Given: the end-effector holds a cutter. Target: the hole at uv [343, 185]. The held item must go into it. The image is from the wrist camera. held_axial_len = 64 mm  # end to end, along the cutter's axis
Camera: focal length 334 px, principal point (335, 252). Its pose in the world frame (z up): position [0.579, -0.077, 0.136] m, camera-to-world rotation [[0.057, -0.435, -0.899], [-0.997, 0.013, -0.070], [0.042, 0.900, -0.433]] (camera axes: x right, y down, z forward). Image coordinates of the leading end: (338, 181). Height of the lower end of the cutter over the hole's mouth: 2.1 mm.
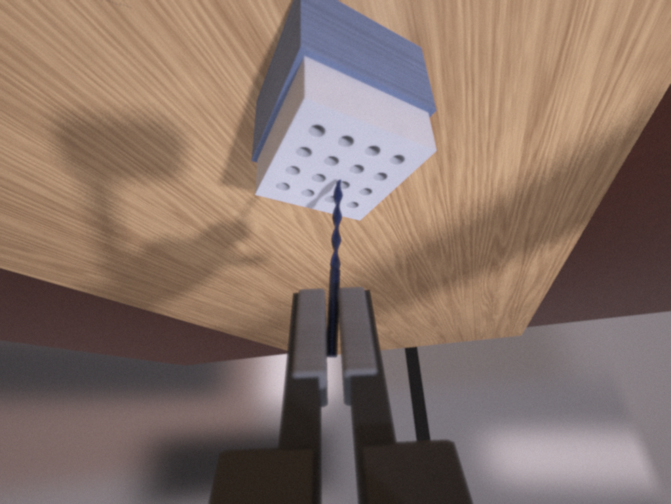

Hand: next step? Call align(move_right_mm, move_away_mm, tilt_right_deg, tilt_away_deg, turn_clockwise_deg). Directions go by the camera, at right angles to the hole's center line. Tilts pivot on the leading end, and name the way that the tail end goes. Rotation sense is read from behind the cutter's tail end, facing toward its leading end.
align(1.6, 5.2, 5, -3, 0)

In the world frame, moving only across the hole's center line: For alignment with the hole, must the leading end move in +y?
No

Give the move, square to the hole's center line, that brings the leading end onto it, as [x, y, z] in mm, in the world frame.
[-5.0, -2.1, 0.0]

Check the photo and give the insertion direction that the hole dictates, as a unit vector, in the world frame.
[0.00, 0.00, -1.00]

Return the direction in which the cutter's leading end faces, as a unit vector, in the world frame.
[0.07, -0.08, -0.99]
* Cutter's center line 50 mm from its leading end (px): (333, 313)
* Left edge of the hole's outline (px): (336, 186)
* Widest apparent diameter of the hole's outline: 13 px
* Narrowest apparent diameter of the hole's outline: 8 px
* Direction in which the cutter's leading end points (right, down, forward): [0.04, -0.93, 0.37]
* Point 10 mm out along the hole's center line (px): (344, 206)
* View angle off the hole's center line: 53 deg
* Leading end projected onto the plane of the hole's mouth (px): (338, 177)
